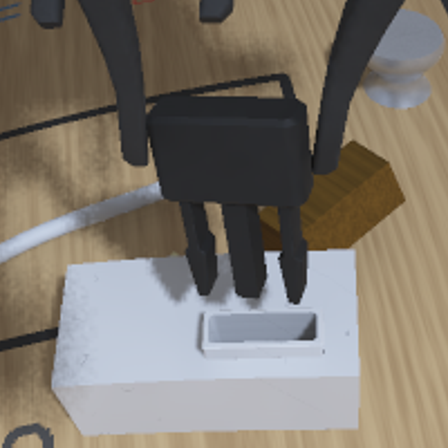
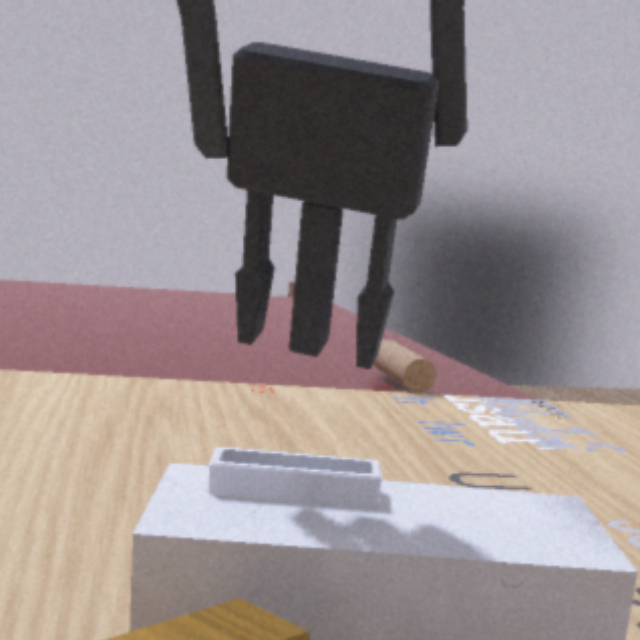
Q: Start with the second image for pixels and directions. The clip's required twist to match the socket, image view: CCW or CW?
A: CCW
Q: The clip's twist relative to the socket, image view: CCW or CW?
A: CW
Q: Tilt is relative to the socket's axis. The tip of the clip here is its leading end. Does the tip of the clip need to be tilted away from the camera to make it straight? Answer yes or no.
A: no
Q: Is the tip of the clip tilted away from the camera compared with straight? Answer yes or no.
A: yes
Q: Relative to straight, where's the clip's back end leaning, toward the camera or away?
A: It's leaning toward the camera.
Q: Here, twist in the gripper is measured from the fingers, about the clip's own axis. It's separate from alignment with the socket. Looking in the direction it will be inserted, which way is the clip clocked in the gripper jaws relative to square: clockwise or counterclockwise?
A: Clockwise
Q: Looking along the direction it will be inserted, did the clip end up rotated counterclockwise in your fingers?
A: No
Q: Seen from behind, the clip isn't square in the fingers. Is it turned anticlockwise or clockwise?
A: clockwise
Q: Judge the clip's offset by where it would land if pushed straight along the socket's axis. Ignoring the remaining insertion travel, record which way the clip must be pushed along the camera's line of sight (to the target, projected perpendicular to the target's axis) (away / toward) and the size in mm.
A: Toward, 2 mm
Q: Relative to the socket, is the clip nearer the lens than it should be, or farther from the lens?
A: Farther
